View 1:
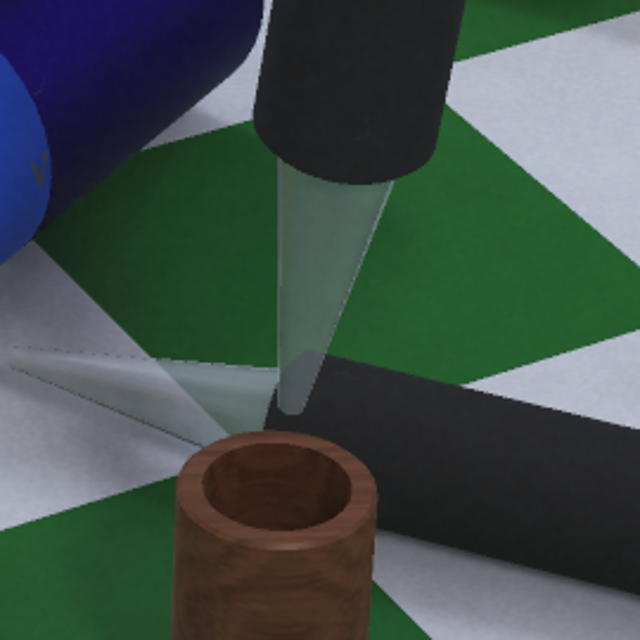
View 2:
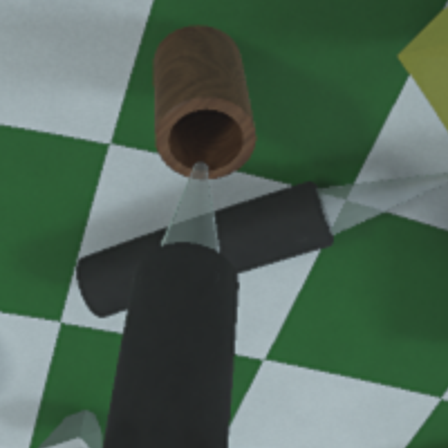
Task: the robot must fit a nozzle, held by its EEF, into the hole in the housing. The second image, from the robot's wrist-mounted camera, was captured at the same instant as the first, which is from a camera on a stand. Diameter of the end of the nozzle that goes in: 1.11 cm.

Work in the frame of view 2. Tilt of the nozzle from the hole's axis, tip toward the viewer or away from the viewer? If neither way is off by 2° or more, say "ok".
ok
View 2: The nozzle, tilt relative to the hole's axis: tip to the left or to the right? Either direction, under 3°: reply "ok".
right
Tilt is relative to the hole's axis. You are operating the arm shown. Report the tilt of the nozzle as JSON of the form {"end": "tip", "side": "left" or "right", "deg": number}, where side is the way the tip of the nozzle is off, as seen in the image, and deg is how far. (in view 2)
{"end": "tip", "side": "right", "deg": 6.8}
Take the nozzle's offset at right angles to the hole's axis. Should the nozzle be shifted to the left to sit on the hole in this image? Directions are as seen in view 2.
No
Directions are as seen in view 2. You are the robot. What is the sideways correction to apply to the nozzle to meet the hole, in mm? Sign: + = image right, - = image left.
+1.4 mm
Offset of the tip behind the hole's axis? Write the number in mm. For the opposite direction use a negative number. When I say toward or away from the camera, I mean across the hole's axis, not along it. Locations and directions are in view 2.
-0.5
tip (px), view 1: (290, 407)
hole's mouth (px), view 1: (277, 486)
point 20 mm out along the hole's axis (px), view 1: (286, 303)
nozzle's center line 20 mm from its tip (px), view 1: (325, 228)
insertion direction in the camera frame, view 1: [-0.02, 0.85, 0.53]
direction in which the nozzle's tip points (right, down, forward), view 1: [-0.12, 0.80, 0.58]
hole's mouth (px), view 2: (205, 140)
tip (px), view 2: (200, 167)
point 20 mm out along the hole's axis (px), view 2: (212, 202)
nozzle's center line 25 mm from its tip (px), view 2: (189, 257)
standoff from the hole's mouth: 9.6 mm
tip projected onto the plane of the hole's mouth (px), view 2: (197, 139)
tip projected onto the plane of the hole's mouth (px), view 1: (286, 494)
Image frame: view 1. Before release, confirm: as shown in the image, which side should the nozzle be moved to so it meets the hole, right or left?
Left
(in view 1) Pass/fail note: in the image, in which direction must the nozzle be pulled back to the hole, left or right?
Left
